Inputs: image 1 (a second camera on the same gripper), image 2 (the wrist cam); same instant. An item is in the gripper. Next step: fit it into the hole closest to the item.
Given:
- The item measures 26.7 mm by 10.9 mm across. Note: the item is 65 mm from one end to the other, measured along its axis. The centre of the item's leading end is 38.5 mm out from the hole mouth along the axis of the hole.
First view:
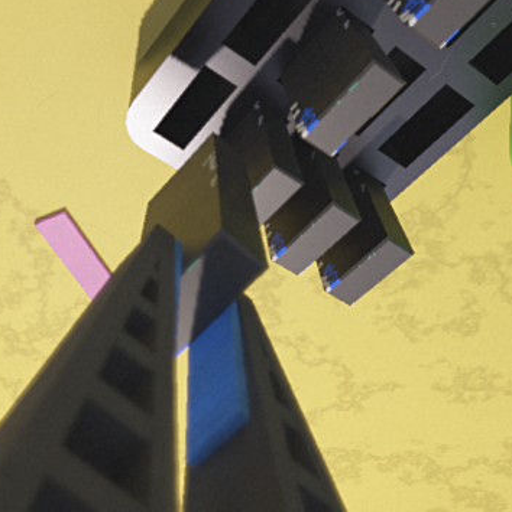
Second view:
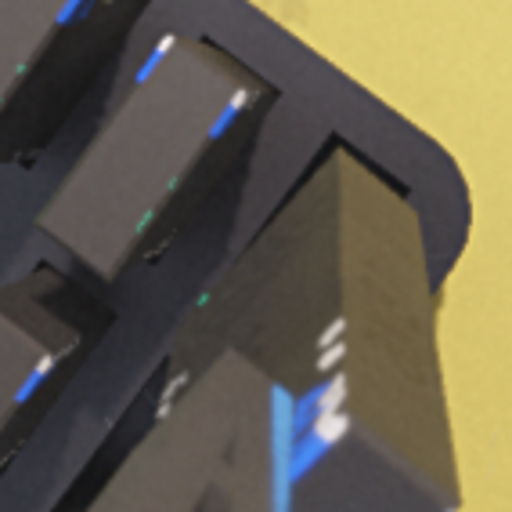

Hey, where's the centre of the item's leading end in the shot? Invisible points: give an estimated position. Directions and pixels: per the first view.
x=195, y=179
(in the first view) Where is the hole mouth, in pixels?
x=193, y=109
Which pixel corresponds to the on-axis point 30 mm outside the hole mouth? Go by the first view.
x=196, y=159
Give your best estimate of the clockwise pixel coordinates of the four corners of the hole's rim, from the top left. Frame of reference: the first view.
x=204, y=64, x=238, y=86, x=183, y=151, x=150, y=131
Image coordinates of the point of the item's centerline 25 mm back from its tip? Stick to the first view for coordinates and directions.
x=194, y=214
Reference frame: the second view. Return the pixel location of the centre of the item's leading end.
x=296, y=267
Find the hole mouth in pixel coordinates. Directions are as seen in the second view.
x=307, y=247
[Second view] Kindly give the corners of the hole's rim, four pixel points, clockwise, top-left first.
x=332, y=129, x=413, y=189, x=281, y=363, x=203, y=304
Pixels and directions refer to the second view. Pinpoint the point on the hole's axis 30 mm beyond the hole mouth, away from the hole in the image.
x=294, y=268
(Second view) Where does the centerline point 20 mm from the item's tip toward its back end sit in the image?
x=291, y=338
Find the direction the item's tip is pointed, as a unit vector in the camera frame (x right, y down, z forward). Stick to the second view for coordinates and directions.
[0.09, -0.31, 0.95]
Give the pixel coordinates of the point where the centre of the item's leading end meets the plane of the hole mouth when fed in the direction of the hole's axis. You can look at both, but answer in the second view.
x=311, y=239
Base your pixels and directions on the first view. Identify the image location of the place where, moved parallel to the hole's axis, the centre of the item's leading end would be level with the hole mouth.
x=191, y=112
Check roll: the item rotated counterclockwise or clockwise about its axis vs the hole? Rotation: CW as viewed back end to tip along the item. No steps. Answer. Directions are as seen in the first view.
clockwise
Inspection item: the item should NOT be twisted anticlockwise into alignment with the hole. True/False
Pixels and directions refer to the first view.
False
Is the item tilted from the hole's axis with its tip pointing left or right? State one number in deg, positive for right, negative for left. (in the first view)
1
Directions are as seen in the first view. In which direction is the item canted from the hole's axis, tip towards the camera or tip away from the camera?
away
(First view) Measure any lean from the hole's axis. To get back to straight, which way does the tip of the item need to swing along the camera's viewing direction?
Toward the camera
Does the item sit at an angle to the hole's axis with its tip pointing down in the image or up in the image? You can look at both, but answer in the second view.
up
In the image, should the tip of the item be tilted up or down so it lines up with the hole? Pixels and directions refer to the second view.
down
